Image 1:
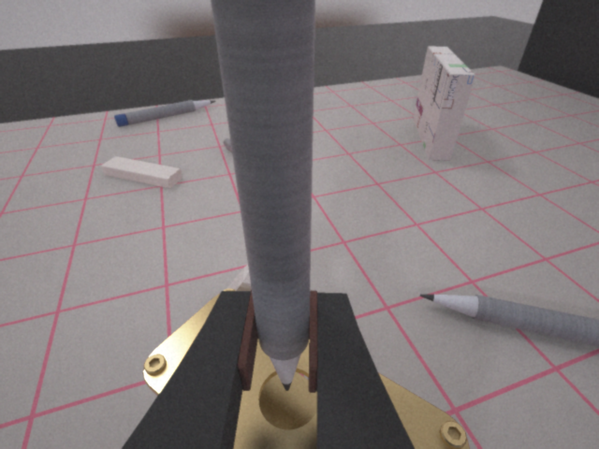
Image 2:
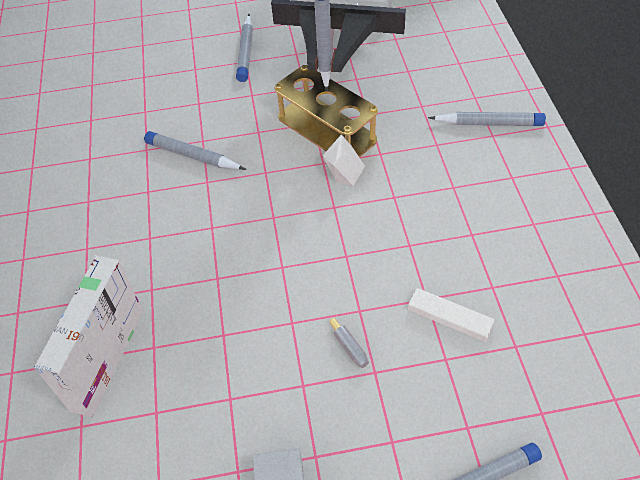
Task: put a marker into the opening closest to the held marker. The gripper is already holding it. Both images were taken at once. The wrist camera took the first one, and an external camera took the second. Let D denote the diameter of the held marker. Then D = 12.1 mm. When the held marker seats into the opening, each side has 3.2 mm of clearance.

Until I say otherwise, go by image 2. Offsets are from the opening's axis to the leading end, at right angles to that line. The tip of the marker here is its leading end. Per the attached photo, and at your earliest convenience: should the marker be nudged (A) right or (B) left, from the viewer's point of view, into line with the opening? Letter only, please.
B
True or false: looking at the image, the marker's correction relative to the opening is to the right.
False
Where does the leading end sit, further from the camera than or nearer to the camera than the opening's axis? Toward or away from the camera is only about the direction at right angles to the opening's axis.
Further
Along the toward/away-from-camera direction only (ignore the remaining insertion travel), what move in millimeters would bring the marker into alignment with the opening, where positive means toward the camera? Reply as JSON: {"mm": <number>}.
{"mm": 1.4}
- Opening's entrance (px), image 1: (289, 396)
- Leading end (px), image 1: (287, 389)
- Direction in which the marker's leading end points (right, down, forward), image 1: [0.00, 0.78, 0.62]
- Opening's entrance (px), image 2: (326, 98)
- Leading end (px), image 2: (326, 90)
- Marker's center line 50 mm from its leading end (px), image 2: (324, 44)
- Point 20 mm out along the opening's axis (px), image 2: (325, 81)
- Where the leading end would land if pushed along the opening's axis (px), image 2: (326, 97)
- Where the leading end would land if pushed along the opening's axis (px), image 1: (287, 401)
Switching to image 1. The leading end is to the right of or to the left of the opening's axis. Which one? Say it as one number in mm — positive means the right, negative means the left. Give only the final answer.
-0.5
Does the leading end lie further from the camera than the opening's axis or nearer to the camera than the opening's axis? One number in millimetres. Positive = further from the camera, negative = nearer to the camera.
-1.4
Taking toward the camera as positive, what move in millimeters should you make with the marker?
-1.4 mm
